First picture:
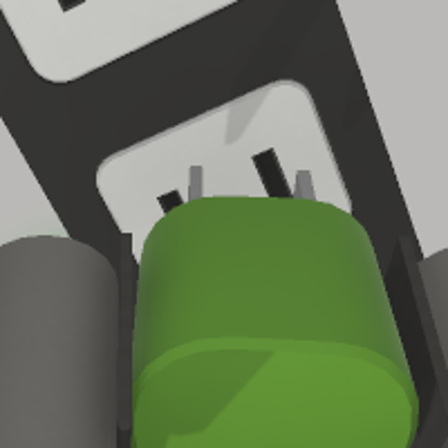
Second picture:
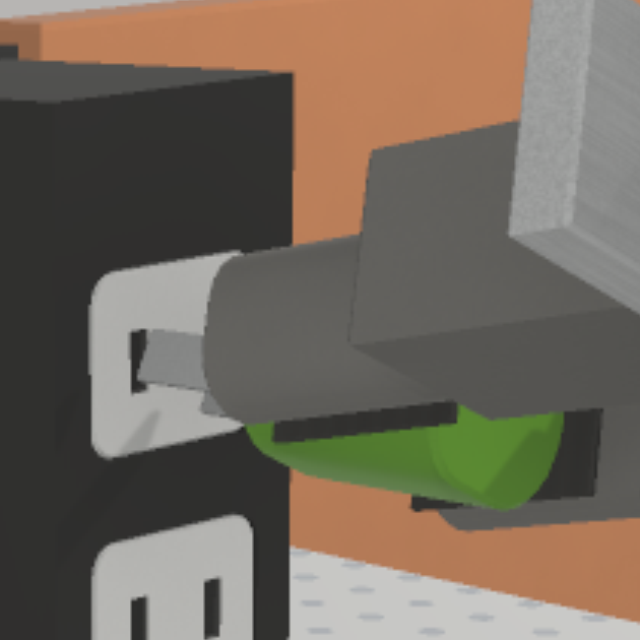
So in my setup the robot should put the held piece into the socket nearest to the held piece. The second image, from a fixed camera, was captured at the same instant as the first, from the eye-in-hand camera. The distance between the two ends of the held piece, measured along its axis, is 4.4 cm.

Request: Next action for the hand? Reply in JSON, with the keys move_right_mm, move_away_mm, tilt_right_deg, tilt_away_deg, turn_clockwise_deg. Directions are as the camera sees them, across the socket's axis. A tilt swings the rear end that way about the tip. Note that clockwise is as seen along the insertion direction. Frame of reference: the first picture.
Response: {"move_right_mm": -2.8, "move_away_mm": 1.9, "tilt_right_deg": 3, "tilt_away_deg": 0, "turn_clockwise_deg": -26}
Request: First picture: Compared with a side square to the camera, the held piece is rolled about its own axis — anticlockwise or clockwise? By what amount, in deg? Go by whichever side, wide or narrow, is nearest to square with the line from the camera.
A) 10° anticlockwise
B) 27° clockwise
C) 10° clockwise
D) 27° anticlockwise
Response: C
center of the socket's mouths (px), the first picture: (225,198)
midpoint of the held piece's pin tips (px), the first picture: (247,190)
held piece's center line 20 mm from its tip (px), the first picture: (255,277)
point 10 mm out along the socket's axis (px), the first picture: (232,236)
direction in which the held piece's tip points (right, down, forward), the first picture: [0.08, -0.59, 0.80]
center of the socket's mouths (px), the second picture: (176,354)
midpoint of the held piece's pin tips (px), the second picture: (177,371)
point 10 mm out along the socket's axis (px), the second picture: (240,364)
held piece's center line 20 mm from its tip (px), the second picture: (316,392)
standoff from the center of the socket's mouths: 3.1 mm
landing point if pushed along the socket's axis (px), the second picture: (158,368)
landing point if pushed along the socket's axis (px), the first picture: (244,179)
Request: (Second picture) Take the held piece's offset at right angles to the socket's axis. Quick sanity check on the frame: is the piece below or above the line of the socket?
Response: Below
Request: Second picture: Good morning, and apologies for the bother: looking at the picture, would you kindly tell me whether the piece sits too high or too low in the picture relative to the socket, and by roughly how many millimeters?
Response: Too low, by 2.0 mm
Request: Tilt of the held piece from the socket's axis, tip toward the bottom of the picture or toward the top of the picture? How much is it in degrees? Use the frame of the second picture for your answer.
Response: down, 1°
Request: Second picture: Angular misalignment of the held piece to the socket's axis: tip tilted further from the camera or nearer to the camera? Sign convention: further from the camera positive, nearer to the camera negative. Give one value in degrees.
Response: -3
